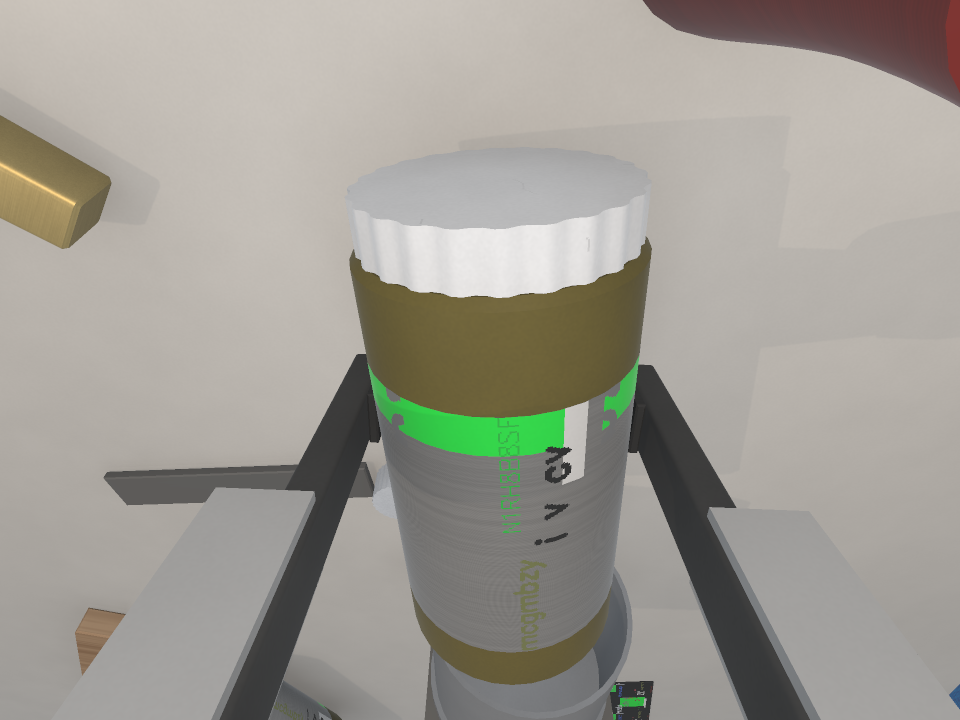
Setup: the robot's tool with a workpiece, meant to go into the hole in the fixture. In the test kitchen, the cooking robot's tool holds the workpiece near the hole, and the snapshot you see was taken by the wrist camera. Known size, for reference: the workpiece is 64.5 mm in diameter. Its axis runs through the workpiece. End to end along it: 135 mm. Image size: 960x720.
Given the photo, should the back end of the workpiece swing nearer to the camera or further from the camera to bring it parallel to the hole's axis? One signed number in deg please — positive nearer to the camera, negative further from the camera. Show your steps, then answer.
Leading end at (510, 588)
50 mm back along its center line: (506, 479)
If it were straight, that would be at (521, 502)
The difference has a component of 21.1 px further from the camera
At about 2.98 px/mm, that's 21.1 / 2.98 = 7.1 mm
Its back end leans asin(7.1 / 50) = 8° that way, so its leading end points nearer to the camera
So: 8

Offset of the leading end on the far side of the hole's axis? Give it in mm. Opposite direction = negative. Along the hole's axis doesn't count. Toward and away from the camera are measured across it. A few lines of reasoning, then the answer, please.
Leading end at (510, 588), hole at (530, 603)
Gap along the axis ≈ 14.0 mm
Pushed straight in, it lands at (508, 607)
Its miss has a component of 8.6 px nearer to the camera
Scale that way ≈ 2.79 px/mm
Offset = 8.6 / 2.79 = 3.1 mm
So: -3.1

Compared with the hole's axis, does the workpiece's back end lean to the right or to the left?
Left

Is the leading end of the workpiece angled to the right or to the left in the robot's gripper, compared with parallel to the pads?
Right

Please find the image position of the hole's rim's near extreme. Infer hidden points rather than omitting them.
(515, 709)

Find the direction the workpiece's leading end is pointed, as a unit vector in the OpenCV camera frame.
[0.05, 0.84, 0.53]

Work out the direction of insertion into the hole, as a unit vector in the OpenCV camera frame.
[-0.02, 0.75, 0.66]
